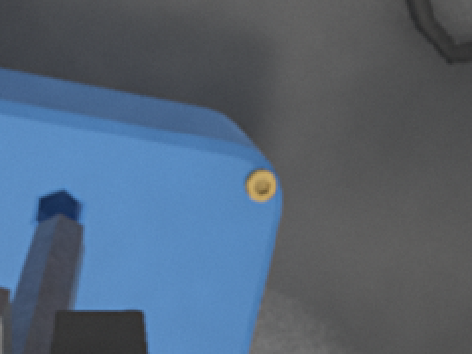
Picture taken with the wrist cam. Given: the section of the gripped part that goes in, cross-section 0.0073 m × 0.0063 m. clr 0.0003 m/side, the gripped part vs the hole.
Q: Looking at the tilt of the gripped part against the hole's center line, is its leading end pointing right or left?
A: Right

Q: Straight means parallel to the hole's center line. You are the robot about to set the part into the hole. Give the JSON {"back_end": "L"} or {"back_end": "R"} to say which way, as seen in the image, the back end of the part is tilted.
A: {"back_end": "L"}

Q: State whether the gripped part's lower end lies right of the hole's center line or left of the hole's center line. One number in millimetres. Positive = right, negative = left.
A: 0

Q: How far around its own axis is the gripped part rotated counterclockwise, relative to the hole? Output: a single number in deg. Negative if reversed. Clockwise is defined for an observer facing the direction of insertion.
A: +12

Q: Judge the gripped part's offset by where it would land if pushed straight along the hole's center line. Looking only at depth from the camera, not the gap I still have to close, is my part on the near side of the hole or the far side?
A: It's on the near side.

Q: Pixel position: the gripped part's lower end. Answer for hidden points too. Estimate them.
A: (60, 238)

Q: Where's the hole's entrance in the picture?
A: (59, 214)

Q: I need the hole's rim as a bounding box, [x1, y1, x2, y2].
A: [35, 191, 82, 237]

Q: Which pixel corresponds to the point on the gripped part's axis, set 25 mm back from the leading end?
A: (37, 332)

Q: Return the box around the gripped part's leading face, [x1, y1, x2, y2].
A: [39, 216, 81, 259]

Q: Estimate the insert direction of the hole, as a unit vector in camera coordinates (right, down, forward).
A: [-0.16, -0.12, 0.98]

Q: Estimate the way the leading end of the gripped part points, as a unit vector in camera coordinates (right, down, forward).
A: [-0.04, -0.15, 0.99]

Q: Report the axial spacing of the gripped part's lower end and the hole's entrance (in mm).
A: 27 mm

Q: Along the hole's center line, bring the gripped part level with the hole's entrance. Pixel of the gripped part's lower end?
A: (56, 177)
